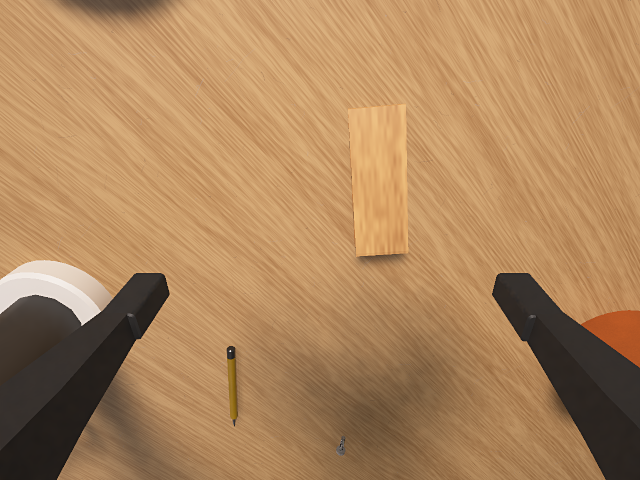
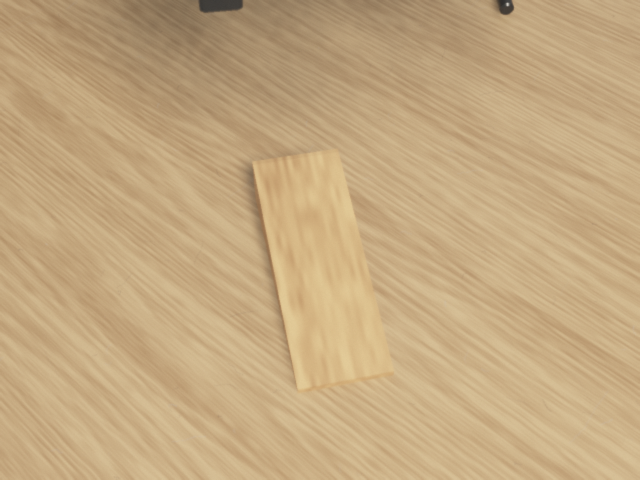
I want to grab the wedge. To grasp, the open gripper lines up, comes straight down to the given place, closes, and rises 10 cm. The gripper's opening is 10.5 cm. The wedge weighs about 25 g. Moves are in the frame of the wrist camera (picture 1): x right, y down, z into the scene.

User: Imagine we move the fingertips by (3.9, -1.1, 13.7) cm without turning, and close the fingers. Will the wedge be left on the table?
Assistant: No.
